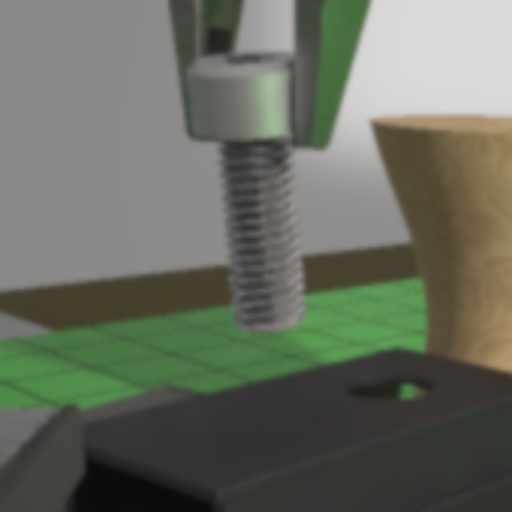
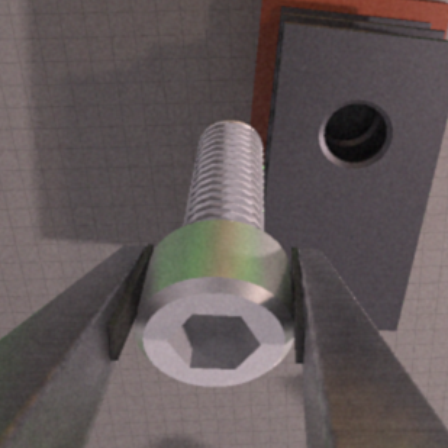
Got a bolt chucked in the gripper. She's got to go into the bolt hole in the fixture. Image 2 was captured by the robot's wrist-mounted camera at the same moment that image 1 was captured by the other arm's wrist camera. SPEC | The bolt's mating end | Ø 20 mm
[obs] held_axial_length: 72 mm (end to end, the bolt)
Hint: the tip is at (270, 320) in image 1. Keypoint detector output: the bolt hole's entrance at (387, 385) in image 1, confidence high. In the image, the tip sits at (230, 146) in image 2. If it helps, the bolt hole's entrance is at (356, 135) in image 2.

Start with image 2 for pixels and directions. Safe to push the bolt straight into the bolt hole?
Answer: No. Tilt the bolt's rear end 9.5° to the near side, pivoting on its tip. Move the bolt 40.1 mm right and 6.2 mm to the far side. Then guide it straight in.
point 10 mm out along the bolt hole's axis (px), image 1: (388, 347)
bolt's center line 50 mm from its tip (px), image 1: (254, 141)
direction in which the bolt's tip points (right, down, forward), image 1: [0.03, 0.97, 0.24]
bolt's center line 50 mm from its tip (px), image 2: (221, 261)
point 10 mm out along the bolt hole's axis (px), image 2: (360, 146)
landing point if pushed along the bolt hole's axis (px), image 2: (232, 133)
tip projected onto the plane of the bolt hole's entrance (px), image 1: (269, 361)

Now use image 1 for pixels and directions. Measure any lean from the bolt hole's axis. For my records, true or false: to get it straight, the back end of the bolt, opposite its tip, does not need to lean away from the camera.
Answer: False

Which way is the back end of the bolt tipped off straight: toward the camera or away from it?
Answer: The back end is tipped toward the camera.
